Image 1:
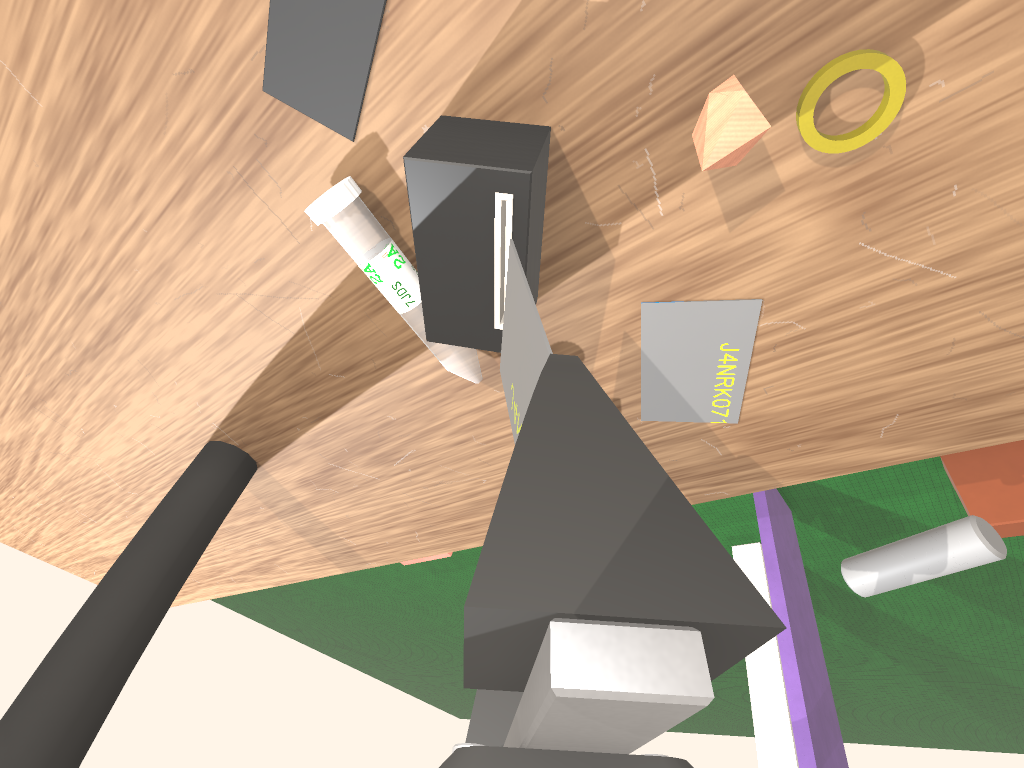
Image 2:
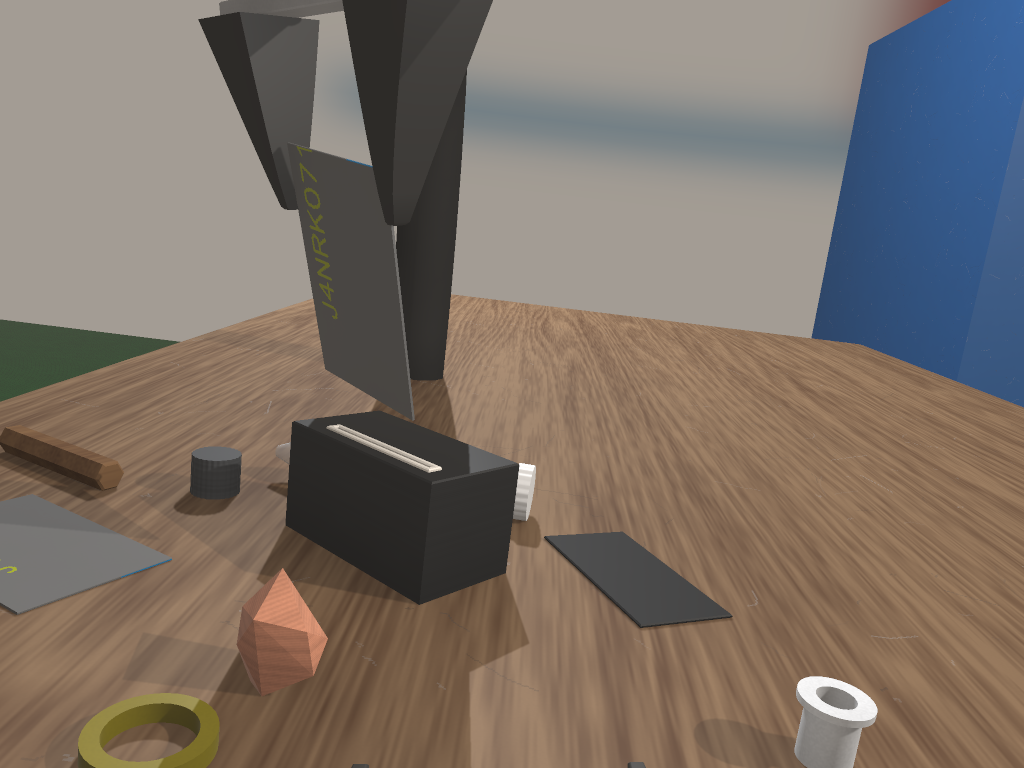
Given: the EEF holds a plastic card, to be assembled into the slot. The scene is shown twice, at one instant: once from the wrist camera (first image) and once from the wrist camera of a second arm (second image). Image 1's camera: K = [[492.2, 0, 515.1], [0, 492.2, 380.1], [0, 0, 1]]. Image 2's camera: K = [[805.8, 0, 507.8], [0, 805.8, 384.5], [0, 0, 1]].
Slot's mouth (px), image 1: (502, 270)
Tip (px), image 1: (505, 310)
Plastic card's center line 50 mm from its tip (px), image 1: (529, 402)
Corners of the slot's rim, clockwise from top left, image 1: (500, 202), (505, 203), (503, 325), (499, 324)
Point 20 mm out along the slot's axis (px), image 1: (490, 300)
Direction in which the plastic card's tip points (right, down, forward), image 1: [-0.15, -0.63, 0.76]
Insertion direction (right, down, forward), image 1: [0.19, -0.70, 0.69]
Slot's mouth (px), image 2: (381, 445)
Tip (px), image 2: (367, 393)
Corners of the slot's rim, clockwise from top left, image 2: (336, 427), (339, 426), (431, 465), (428, 466)
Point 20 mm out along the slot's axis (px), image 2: (385, 392)
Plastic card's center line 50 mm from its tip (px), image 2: (349, 264)
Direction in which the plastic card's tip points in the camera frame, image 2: [0.03, 0.86, 0.50]
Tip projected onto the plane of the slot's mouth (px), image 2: (363, 444)
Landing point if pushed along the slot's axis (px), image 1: (515, 280)
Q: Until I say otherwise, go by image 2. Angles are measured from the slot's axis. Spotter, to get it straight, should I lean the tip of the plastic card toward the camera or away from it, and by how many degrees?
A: Toward the camera, 17°
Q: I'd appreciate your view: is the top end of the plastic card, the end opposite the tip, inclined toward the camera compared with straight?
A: Yes
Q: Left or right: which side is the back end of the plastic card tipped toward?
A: Left
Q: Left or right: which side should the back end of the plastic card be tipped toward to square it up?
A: Right
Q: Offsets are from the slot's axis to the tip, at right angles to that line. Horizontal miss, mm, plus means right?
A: -6.6 mm
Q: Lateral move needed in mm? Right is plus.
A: 6.6 mm
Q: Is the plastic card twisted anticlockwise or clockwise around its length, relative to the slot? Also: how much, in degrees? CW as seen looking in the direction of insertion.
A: Clockwise, 3°
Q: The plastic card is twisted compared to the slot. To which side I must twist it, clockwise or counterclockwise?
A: Counterclockwise
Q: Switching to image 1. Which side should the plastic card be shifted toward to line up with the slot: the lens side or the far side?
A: the lens side
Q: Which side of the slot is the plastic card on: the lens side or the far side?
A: the far side
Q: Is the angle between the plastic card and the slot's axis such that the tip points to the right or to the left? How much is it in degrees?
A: Left, 17°
